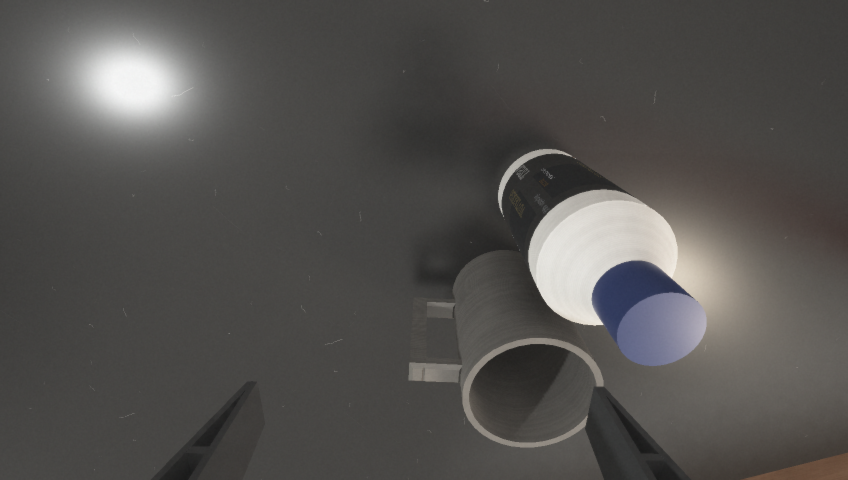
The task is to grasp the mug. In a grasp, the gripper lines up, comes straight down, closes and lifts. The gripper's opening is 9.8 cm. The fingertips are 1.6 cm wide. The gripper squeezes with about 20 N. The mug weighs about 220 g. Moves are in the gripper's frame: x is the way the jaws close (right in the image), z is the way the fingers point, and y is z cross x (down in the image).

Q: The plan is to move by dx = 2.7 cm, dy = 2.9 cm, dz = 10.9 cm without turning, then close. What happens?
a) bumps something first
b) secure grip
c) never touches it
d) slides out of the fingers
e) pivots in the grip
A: a

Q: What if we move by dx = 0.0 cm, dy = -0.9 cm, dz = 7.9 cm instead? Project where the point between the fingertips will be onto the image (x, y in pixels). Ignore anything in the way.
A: (426, 262)

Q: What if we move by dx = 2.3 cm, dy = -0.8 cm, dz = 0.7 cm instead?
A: (501, 369)

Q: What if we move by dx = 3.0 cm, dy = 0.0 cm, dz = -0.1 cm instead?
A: (526, 409)
